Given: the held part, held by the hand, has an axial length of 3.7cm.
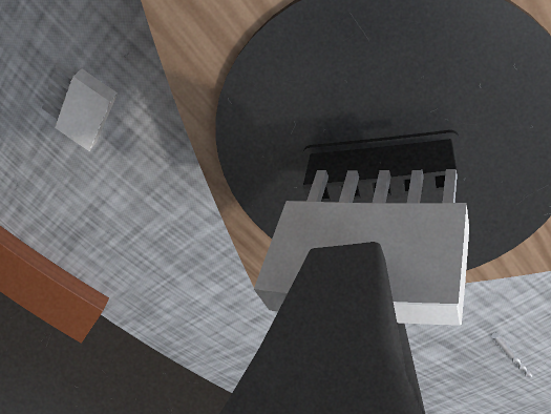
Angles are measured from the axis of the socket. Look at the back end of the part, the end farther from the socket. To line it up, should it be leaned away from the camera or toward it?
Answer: Toward it

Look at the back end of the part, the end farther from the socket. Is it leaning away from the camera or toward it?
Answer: Away

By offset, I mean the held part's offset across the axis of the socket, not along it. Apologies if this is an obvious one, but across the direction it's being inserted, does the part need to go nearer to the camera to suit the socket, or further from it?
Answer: further

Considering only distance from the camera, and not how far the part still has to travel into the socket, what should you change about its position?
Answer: Move it farther from the camera

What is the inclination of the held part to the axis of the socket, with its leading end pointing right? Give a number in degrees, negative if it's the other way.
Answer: 8

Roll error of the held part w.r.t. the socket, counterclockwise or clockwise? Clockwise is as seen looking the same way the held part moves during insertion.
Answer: counterclockwise

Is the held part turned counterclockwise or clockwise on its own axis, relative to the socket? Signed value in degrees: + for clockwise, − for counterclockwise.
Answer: -2
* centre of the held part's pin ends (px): (385, 173)
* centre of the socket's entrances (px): (380, 189)
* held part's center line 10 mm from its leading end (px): (378, 206)
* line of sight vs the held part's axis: 49°
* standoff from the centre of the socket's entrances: 3.3 mm
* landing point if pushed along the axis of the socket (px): (385, 165)
